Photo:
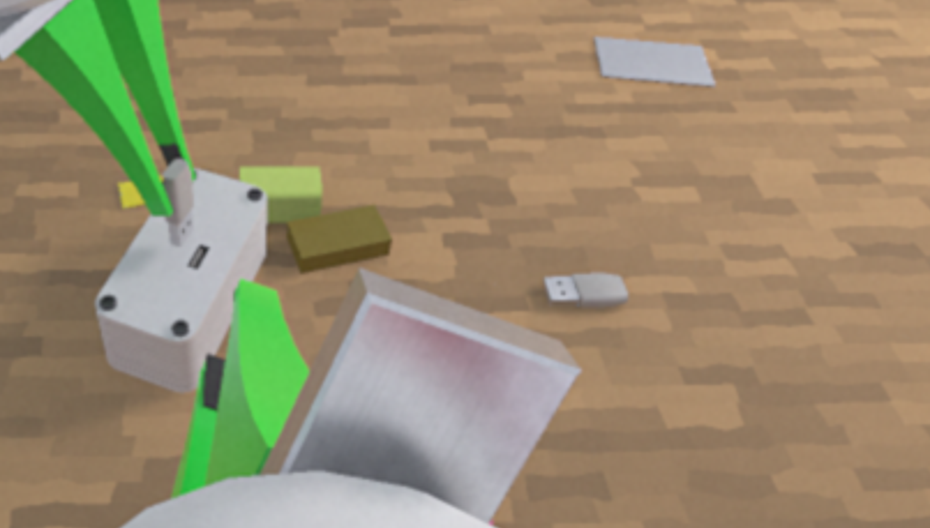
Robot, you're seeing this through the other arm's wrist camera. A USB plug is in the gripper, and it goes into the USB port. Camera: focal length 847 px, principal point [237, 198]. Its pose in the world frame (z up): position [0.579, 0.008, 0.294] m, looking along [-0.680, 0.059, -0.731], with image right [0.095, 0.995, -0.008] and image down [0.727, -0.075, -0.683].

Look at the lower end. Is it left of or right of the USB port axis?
left

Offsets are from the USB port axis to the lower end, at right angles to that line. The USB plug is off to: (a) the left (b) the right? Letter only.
a

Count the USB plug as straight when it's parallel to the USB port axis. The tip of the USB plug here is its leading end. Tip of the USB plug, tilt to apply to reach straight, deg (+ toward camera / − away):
-10°

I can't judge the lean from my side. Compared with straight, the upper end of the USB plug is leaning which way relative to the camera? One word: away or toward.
away

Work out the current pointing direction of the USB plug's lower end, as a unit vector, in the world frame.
[0.17, 0.01, -0.98]

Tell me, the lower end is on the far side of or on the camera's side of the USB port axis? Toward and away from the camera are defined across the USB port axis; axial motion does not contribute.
far side

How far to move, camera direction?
3.3 mm toward the camera.

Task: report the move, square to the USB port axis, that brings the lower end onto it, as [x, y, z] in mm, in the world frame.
[3.3, 5.8, 0.0]

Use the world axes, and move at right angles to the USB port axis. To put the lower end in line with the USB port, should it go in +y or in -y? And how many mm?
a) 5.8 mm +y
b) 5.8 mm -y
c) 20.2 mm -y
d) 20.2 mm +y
a

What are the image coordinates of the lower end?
[182, 237]

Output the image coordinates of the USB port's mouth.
[198, 256]

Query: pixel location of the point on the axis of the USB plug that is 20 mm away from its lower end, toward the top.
[178, 195]

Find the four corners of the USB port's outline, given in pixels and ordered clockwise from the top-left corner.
[199, 243], [210, 247], [197, 270], [186, 266]

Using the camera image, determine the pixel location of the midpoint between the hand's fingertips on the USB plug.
[175, 198]

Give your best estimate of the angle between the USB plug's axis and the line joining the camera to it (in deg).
51

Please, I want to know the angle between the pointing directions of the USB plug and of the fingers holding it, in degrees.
16

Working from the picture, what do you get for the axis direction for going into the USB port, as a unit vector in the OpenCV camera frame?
[0.01, 0.68, 0.73]

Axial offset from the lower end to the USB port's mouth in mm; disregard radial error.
8.7 mm

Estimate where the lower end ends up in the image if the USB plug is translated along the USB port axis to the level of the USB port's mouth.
[183, 251]
